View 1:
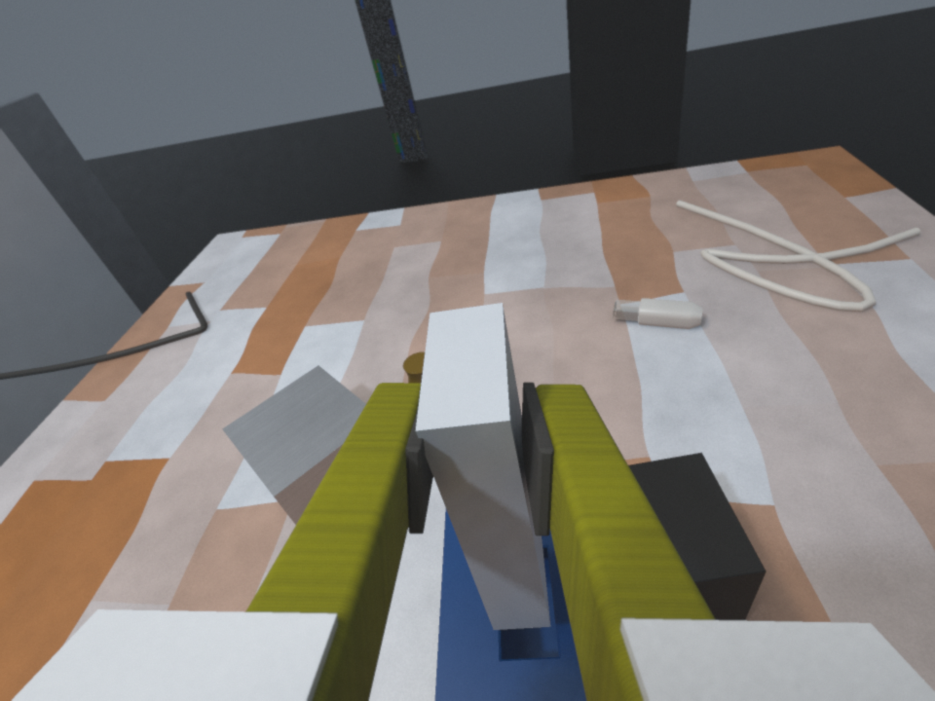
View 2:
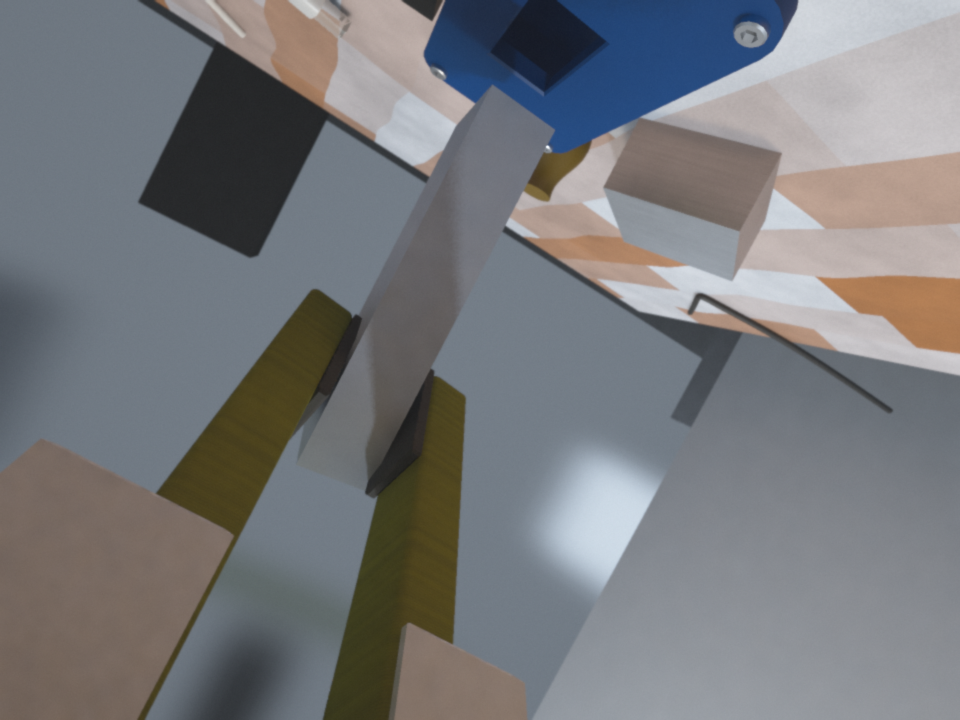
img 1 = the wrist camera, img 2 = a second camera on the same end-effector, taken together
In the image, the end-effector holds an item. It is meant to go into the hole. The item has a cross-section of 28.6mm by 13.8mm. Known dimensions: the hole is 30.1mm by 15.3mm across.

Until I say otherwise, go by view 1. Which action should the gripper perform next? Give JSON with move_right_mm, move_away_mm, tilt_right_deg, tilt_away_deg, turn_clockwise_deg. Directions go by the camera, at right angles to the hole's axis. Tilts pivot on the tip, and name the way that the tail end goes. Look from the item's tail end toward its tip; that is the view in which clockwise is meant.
{"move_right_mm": -0.1, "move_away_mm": 0.0, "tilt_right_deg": 0, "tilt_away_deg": 0, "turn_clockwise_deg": 0}
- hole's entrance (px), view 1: x=525, y=598
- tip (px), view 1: x=518, y=569
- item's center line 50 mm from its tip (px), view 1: x=488, y=454
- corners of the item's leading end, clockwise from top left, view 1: x=491, y=522, x=539, y=518, x=550, y=626, x=493, y=629
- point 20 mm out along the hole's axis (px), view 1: x=517, y=565
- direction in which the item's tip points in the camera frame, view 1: [0.18, 0.74, 0.64]
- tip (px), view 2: x=500, y=127
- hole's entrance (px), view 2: x=540, y=49
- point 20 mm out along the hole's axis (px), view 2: x=495, y=137
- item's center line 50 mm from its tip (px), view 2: x=388, y=342
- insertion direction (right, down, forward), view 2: [0.46, -0.88, -0.04]
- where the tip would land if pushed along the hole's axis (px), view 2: x=540, y=49
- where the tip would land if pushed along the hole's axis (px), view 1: x=525, y=598
